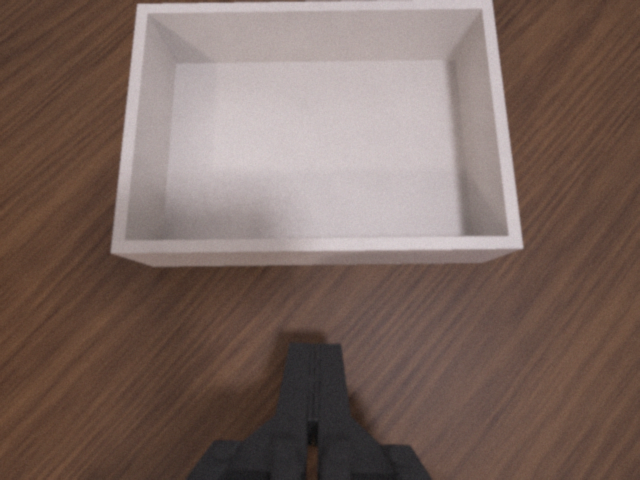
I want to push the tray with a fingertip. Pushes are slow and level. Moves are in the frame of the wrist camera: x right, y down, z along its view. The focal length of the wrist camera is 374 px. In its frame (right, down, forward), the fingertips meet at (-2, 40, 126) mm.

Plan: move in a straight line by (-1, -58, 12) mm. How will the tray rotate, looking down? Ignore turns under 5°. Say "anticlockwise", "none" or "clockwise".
none

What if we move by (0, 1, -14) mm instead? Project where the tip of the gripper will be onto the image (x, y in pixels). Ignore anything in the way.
(314, 376)

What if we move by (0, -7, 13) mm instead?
(315, 327)
